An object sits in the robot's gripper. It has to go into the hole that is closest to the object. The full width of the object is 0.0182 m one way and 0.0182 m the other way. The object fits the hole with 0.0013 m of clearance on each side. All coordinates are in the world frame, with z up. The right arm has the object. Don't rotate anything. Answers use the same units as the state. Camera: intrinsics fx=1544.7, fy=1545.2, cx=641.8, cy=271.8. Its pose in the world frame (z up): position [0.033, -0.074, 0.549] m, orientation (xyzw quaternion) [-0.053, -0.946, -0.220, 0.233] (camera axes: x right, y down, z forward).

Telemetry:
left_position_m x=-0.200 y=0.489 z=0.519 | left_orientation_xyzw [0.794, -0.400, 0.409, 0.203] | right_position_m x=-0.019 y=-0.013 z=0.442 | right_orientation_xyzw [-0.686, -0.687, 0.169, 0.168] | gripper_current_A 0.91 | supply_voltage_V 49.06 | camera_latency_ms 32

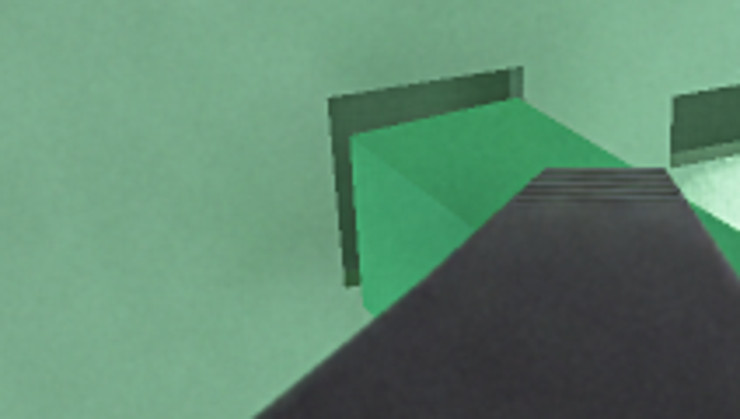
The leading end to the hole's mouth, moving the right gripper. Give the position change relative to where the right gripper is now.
x=-0.002 y=0.000 z=-0.006

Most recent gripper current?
0.91 A
